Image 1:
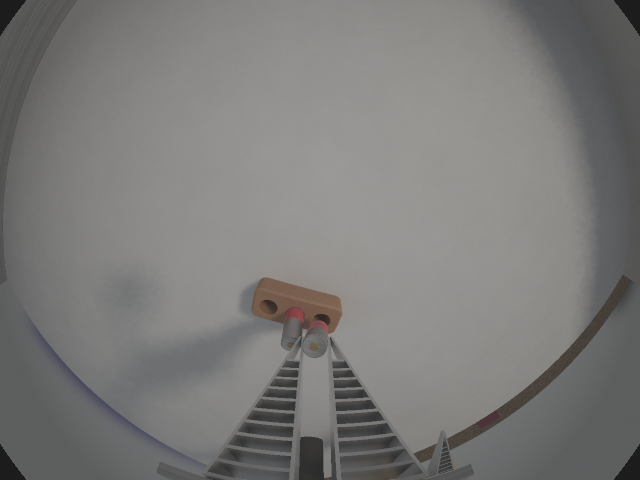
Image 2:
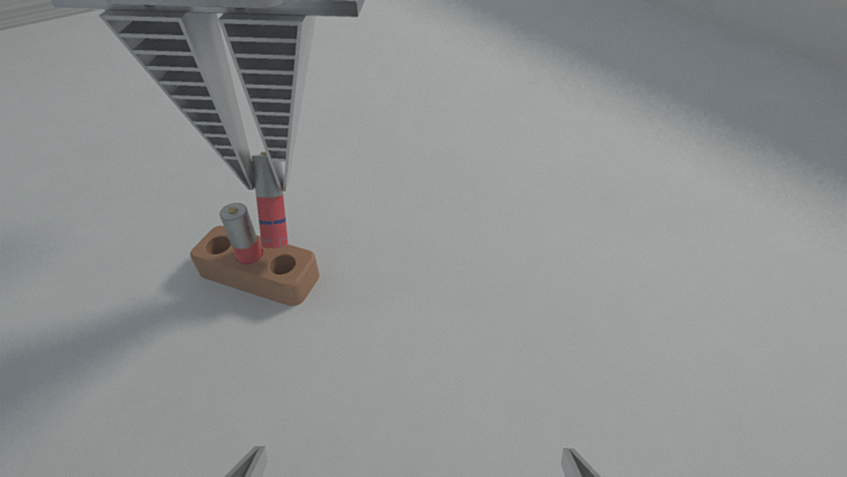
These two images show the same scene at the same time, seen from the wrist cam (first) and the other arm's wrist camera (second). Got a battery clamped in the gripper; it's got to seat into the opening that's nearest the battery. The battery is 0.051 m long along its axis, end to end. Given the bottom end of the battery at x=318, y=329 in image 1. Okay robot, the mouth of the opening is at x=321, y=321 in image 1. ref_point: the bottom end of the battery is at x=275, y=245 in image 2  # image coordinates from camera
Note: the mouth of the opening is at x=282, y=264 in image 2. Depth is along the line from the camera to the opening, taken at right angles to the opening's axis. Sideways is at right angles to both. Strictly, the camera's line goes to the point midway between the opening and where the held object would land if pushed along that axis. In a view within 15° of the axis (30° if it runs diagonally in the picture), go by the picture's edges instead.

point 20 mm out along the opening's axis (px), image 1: x=321, y=337
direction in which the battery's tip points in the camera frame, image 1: [0.04, 0.18, 0.98]
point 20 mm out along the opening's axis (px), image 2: x=274, y=239
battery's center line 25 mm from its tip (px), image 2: x=270, y=200
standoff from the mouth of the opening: 13.0 mm
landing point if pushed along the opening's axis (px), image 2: x=279, y=260
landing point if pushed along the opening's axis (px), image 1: x=318, y=318
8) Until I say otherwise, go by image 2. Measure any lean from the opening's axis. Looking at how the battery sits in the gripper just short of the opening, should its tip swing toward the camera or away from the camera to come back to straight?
Its tip should swing 29° away from the camera.
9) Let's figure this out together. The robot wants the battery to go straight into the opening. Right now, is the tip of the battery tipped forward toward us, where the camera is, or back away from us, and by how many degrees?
Forward toward us, 29 degrees.
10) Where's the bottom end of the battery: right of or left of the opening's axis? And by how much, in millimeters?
0.5 mm left
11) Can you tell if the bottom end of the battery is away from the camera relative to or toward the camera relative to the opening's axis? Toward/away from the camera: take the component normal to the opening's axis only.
away
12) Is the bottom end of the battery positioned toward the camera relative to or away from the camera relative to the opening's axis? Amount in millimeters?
3.2 mm away
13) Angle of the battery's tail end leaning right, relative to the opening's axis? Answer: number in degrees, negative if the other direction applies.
11
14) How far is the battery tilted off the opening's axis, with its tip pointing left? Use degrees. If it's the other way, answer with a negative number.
11
